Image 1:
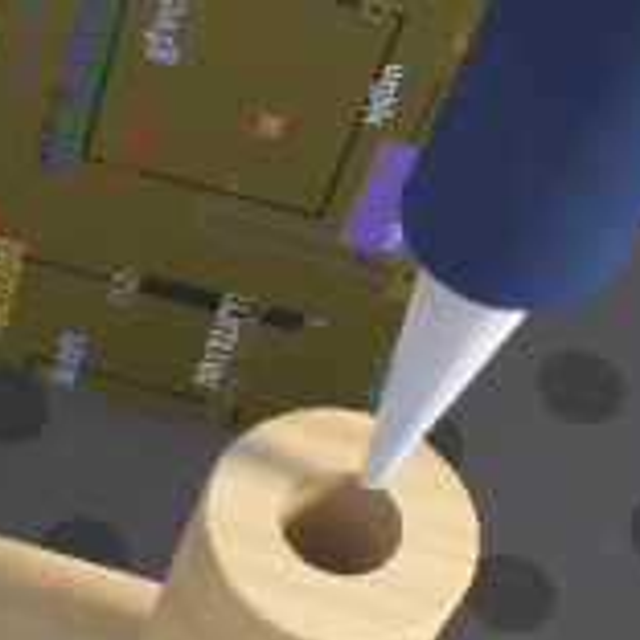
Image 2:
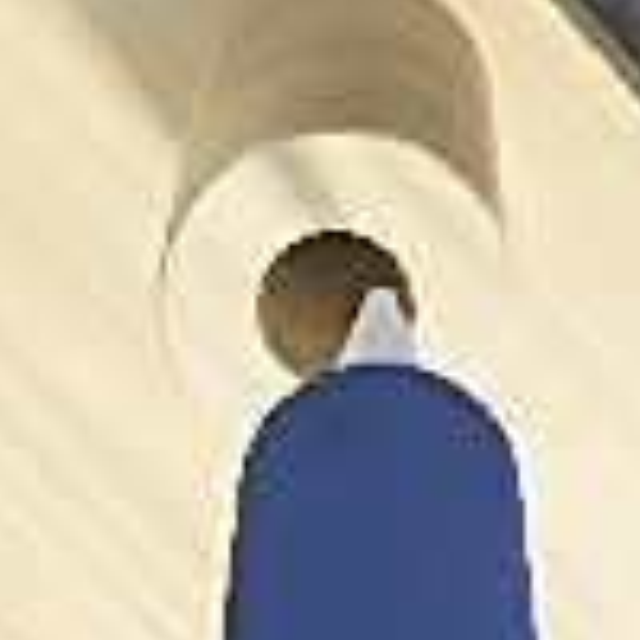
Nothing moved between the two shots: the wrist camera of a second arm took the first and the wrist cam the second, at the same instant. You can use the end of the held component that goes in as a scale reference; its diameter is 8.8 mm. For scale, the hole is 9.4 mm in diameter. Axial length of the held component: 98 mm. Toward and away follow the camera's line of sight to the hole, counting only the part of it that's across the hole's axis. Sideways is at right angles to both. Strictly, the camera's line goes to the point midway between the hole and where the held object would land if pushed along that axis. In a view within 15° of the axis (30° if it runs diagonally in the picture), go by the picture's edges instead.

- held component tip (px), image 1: x=370, y=480
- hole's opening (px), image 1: x=341, y=522
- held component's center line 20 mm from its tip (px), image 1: x=459, y=314
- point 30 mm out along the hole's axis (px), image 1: x=477, y=268
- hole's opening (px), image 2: x=335, y=309
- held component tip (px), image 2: x=380, y=302
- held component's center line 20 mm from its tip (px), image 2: x=380, y=429
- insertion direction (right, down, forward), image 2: [0.01, -0.55, 0.83]
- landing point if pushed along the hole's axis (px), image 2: x=380, y=289
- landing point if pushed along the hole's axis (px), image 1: x=361, y=496

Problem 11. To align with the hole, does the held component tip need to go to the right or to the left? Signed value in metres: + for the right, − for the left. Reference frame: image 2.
-0.003

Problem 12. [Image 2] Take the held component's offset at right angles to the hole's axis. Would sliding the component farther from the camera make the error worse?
No

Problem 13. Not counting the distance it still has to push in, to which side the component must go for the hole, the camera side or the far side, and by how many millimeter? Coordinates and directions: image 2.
To the far side, 1 mm.
